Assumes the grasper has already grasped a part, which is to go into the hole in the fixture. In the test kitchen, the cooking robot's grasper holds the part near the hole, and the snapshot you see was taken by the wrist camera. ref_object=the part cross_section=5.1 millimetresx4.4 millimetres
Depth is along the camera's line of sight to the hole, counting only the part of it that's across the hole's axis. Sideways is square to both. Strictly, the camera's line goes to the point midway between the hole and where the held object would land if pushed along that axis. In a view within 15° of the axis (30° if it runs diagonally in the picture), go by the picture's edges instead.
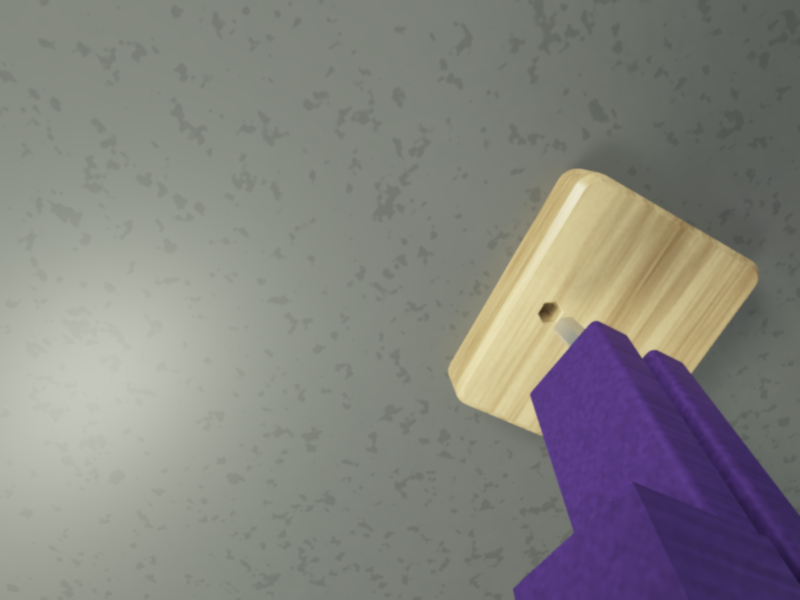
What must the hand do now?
It's lined up and straight, so guide it straight in.
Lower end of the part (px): (564, 326)
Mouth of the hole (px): (550, 312)
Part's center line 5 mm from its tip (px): (574, 335)
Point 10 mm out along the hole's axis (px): (568, 329)
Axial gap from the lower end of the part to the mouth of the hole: 8.0 mm
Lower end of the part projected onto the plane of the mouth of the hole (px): (550, 312)
